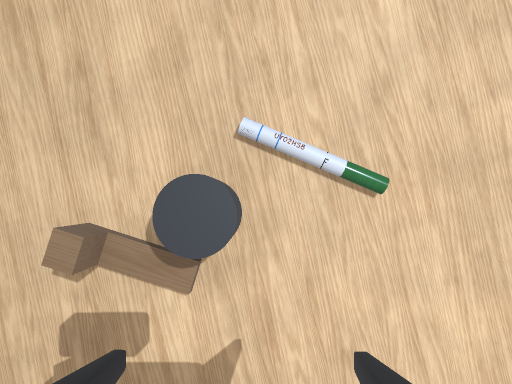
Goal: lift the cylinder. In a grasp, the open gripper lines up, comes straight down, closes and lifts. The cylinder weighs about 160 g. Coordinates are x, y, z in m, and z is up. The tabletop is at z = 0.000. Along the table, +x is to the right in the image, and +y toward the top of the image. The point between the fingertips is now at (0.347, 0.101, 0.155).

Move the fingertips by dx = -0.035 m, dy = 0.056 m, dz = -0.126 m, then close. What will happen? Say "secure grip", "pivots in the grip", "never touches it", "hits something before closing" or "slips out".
secure grip

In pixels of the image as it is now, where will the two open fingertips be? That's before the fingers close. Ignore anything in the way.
(150, 215) and (267, 214)

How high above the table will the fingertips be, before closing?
0.029 m

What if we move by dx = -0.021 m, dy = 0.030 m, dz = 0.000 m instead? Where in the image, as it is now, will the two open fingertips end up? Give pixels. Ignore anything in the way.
(77, 288) and (303, 289)

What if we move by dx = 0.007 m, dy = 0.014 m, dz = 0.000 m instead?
(141, 327) and (369, 328)

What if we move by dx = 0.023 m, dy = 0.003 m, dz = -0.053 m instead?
(202, 310) and (366, 310)

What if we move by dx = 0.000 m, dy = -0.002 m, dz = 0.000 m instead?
(125, 363) and (353, 364)
